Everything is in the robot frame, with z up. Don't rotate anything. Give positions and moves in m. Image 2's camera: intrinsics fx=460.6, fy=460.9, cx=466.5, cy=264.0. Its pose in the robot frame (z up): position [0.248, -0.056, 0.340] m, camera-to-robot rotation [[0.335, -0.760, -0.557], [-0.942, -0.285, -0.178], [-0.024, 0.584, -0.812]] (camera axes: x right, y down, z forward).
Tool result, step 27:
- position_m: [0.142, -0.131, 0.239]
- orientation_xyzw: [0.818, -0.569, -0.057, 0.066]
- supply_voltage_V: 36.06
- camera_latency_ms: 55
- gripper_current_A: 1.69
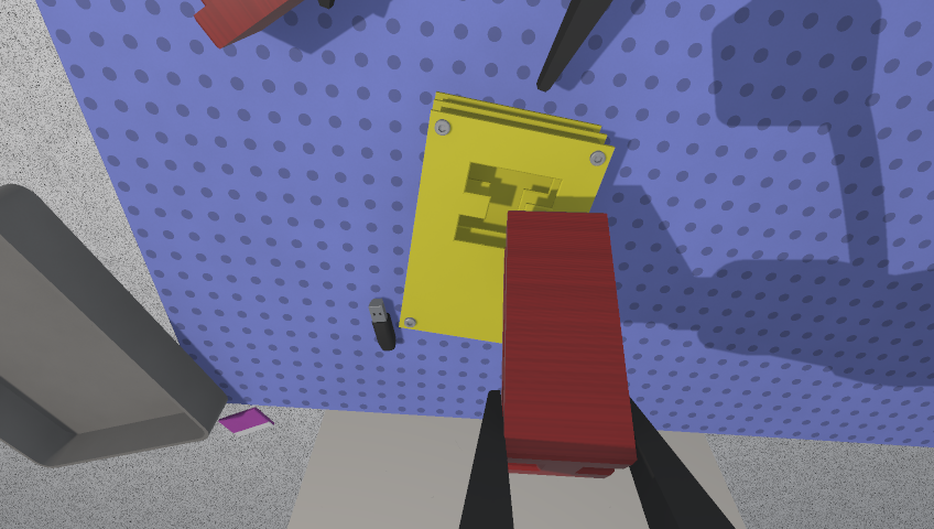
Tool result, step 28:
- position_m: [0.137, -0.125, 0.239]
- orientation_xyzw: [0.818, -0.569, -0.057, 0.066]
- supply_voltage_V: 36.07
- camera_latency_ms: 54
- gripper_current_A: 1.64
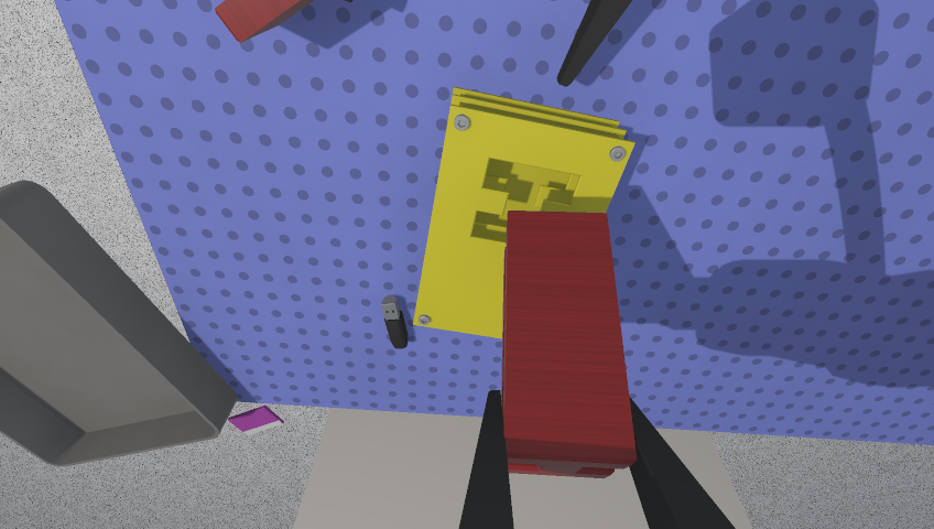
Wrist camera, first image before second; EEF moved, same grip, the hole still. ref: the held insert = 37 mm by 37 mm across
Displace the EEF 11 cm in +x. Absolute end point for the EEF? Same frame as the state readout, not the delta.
[0.247, -0.125, 0.239]
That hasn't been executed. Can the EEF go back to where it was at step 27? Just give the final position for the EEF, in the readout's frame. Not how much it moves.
[0.142, -0.131, 0.239]
